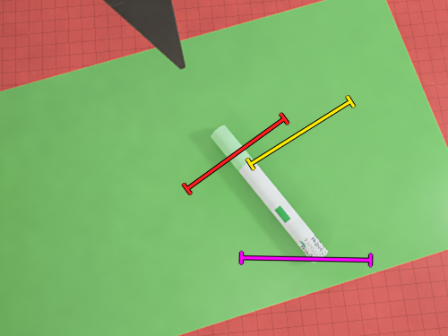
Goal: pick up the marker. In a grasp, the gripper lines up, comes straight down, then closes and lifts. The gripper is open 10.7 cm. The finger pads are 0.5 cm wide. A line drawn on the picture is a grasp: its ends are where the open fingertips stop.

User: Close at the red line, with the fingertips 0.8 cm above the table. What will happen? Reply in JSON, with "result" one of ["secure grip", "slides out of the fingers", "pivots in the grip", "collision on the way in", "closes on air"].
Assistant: {"result": "secure grip"}
